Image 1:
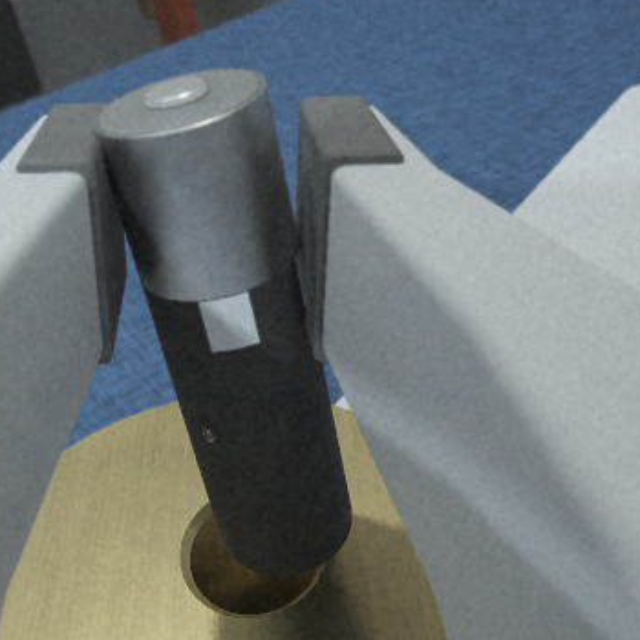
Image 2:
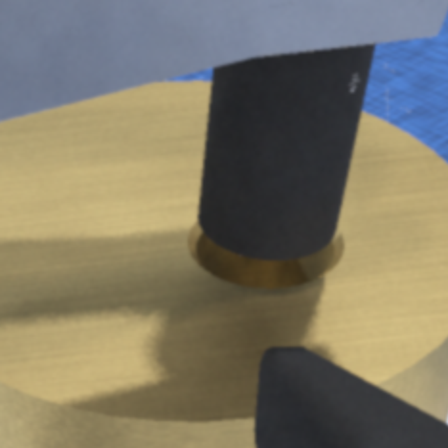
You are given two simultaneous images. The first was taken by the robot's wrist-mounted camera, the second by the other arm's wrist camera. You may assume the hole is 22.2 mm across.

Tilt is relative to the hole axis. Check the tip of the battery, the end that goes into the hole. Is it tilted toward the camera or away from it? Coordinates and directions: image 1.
Toward the camera
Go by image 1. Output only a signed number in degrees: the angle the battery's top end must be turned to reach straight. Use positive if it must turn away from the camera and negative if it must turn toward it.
-3
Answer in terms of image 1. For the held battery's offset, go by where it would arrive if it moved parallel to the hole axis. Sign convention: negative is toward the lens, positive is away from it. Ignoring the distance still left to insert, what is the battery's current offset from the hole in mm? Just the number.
-3.5
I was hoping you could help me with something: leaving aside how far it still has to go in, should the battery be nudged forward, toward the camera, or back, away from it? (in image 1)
back
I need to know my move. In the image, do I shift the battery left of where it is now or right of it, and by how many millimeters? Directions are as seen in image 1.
Left of it, 6.2 mm
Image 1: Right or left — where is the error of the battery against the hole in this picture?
Right
